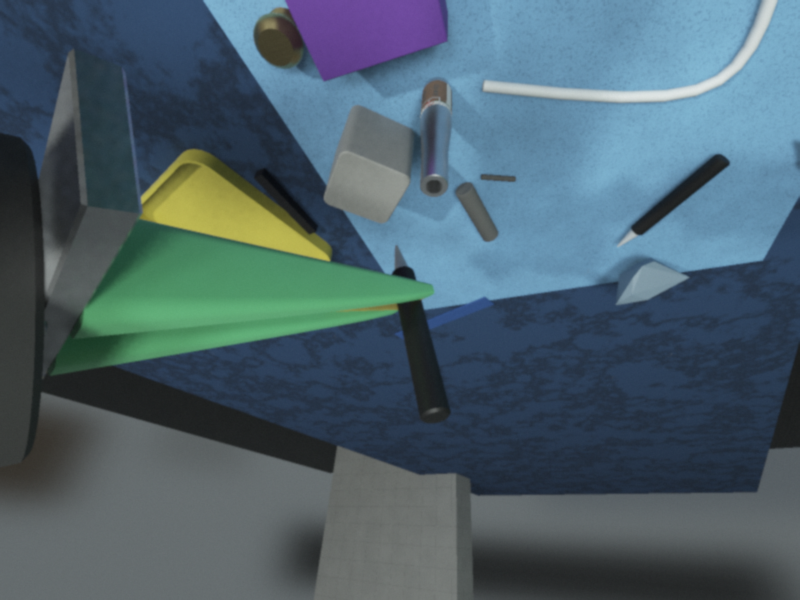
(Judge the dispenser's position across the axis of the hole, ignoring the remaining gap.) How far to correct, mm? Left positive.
-17.4 mm

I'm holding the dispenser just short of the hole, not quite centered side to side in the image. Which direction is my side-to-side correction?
Rightward.

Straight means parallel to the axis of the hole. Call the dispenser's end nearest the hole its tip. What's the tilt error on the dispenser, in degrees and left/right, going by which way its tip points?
13° left

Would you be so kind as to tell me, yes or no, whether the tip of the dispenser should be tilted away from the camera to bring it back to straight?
No

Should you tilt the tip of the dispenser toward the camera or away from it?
toward

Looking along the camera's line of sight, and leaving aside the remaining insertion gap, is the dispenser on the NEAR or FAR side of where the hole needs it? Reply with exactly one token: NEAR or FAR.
FAR
